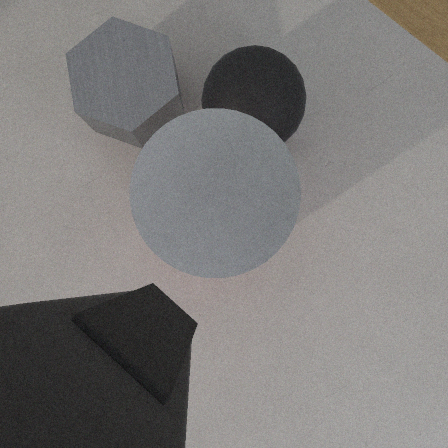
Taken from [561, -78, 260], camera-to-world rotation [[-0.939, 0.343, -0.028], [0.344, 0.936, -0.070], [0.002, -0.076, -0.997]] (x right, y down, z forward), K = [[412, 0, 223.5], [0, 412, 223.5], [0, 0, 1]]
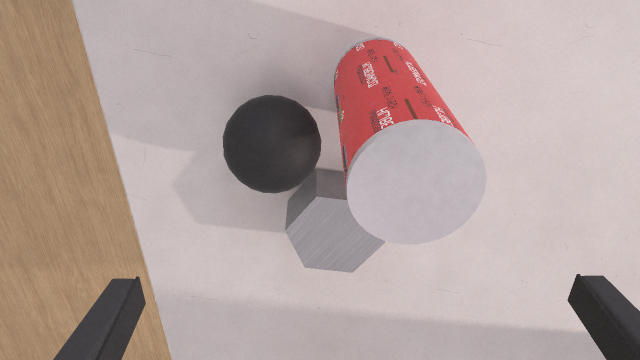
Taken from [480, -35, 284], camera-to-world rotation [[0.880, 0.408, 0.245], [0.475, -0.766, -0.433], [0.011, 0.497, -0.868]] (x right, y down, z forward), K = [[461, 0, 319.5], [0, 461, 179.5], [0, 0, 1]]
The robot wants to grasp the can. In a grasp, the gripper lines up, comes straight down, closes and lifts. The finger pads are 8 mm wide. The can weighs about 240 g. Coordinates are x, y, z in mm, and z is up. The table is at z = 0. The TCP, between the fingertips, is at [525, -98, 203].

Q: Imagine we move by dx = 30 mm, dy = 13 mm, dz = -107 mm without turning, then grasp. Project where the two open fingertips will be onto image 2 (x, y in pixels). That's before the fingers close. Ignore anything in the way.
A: [295, 123] and [525, 122]

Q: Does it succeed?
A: Yes

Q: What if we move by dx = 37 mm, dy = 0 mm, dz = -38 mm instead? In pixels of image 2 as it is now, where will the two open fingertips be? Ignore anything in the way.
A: [292, 246] and [599, 245]
